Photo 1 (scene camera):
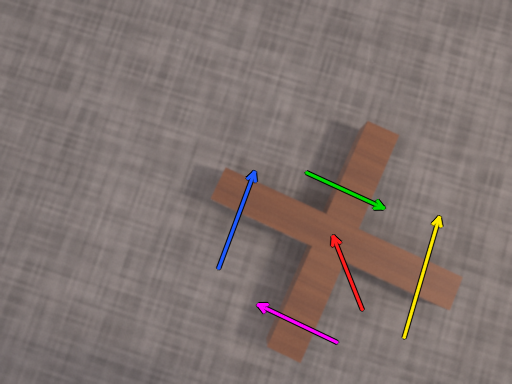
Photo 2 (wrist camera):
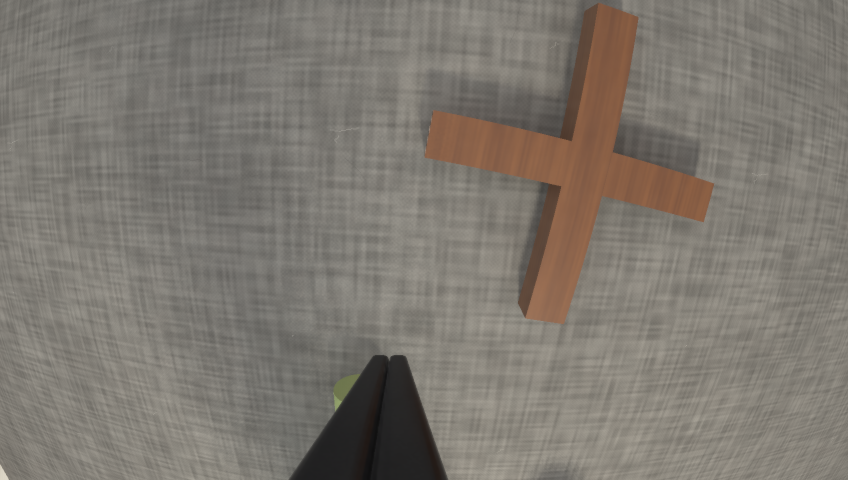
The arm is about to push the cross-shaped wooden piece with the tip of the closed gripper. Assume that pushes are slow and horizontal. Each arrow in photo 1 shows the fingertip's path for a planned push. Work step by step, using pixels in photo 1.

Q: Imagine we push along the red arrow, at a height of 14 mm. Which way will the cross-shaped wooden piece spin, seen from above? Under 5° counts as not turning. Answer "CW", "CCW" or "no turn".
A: Center of mass: (332, 237)
Path: (362, 309) to (333, 236)
The line of the push goes through the center of mass.
That leaves almost no lever to turn it.
Answer: no turn
